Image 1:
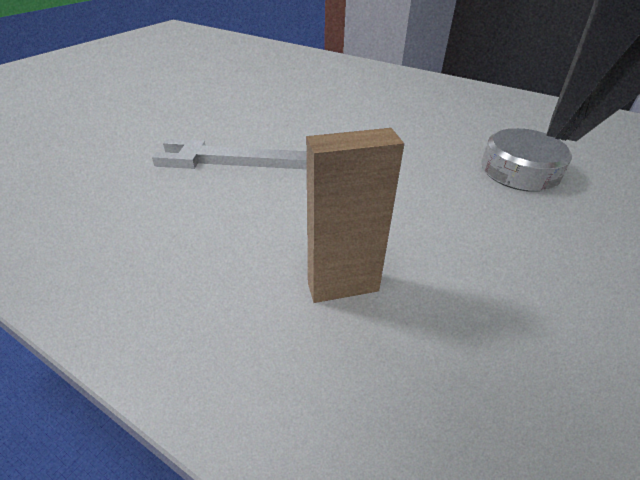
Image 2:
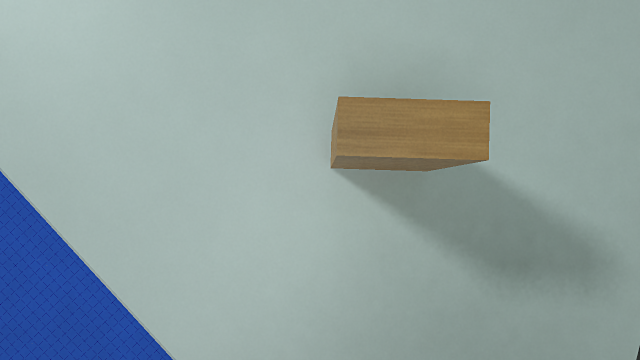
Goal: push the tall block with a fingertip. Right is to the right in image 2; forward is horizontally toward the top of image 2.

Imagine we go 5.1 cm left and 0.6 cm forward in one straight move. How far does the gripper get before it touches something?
All the way
